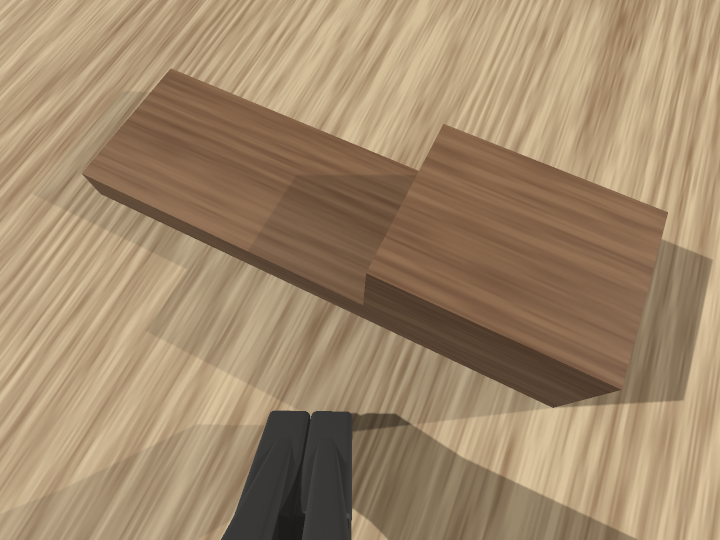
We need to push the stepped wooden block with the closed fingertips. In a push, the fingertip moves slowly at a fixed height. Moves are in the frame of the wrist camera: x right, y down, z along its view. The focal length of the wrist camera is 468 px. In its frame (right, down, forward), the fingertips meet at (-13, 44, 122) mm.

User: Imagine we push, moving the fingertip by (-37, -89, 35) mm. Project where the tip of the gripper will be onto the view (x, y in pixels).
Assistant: (211, 136)

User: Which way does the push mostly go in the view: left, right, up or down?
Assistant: up

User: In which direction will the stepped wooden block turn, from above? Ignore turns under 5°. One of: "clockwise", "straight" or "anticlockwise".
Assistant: clockwise
